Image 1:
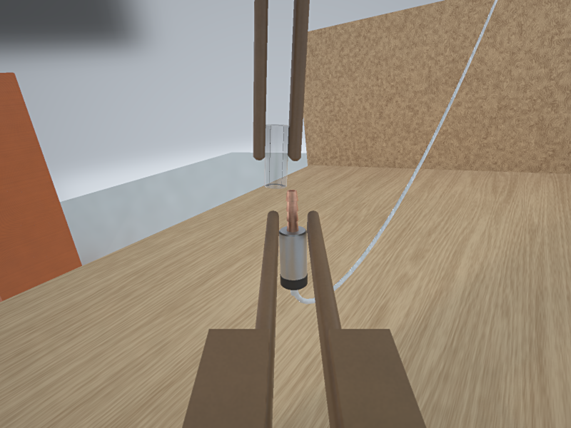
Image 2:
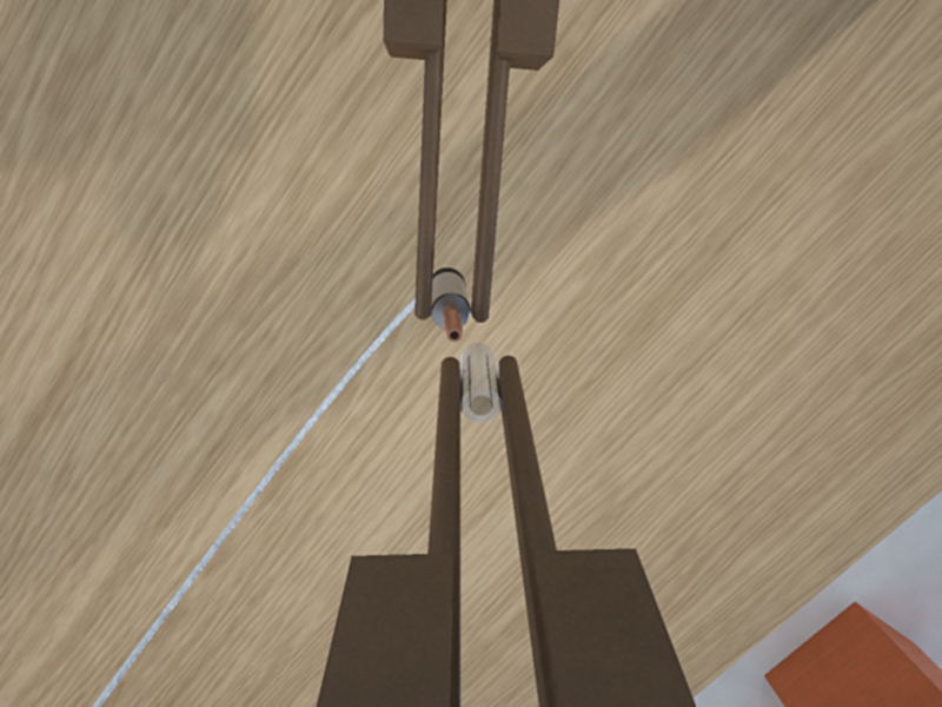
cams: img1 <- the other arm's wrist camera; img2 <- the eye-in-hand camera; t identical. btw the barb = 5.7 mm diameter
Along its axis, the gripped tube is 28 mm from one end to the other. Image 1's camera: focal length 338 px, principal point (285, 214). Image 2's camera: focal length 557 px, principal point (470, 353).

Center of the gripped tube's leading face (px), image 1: (275, 186)
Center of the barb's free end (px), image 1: (291, 190)
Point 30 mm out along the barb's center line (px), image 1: (290, 122)
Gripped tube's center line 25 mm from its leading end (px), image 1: (277, 132)
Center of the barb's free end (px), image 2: (454, 335)
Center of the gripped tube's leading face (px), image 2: (477, 358)
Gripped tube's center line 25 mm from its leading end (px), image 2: (480, 399)
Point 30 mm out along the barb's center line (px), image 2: (461, 383)
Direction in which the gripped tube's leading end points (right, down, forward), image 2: [-0.02, -0.43, 0.90]
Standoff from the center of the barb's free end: 1 mm
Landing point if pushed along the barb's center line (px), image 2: (477, 357)
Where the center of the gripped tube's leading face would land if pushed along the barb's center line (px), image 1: (275, 187)
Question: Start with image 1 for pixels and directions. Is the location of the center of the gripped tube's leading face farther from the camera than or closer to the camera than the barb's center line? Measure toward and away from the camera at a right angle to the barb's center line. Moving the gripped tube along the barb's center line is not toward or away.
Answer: Farther
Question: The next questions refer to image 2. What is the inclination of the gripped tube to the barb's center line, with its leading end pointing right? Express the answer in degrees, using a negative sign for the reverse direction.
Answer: 4
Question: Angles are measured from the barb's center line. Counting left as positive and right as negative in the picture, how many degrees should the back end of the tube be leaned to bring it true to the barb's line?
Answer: -4°
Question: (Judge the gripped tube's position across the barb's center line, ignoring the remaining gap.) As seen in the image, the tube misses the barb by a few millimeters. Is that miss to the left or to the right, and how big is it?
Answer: To the right, 6 mm
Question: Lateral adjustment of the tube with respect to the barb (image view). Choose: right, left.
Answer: Left
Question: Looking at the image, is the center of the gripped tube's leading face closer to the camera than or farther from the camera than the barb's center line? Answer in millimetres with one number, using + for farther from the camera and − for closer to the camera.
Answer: 9
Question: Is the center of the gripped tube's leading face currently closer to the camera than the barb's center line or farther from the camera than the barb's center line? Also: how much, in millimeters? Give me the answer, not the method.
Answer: Farther, 9 mm
